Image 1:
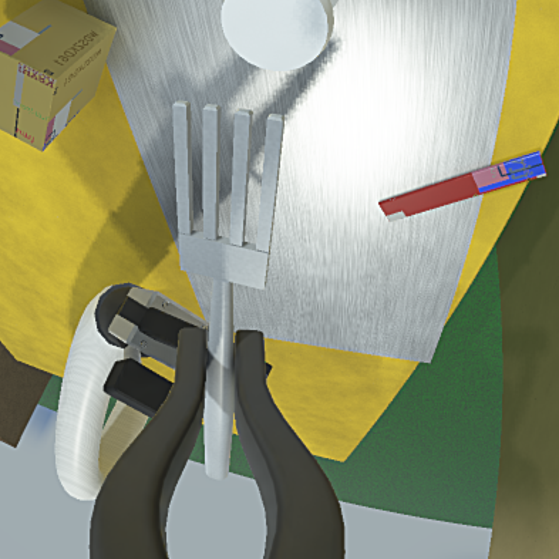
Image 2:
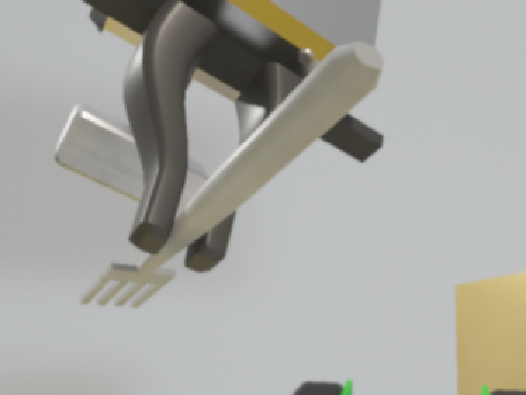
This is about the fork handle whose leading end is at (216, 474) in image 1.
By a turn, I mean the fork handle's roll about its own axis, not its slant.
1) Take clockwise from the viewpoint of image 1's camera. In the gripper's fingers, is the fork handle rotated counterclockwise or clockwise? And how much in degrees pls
clockwise, 17°
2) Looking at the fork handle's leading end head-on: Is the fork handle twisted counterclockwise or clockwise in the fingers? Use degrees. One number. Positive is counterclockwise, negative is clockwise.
+17
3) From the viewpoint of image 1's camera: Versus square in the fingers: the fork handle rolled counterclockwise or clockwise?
clockwise
